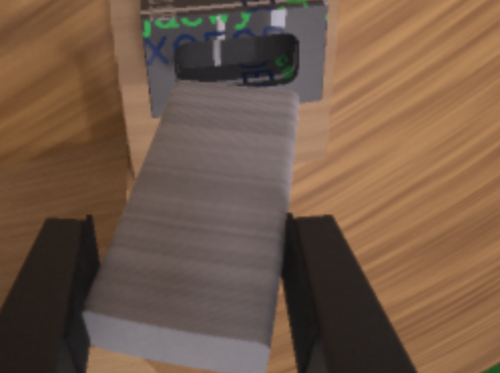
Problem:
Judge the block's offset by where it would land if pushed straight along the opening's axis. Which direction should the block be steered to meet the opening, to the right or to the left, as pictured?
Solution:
It should be steered to the right.
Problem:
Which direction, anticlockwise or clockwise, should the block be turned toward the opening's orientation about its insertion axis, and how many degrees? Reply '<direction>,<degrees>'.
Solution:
anticlockwise,2
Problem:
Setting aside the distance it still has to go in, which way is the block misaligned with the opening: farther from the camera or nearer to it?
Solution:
Farther
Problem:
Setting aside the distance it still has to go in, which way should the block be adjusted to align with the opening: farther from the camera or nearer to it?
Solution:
Nearer
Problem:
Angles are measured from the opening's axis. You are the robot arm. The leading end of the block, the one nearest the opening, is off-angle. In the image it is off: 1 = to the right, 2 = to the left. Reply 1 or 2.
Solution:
1
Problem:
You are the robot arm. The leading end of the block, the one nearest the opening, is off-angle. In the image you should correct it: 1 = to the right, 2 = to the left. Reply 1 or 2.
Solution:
2
